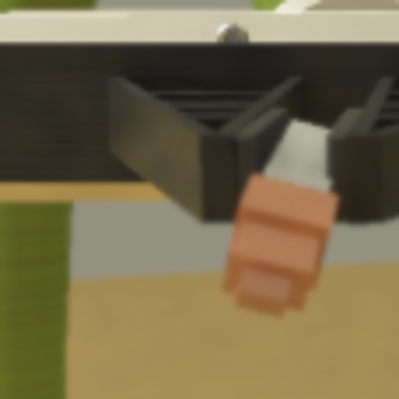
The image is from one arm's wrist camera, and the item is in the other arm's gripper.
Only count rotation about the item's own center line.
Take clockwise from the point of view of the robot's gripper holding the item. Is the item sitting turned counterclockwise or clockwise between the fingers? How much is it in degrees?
Counterclockwise, 15 degrees

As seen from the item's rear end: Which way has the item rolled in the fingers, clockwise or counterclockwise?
Counterclockwise
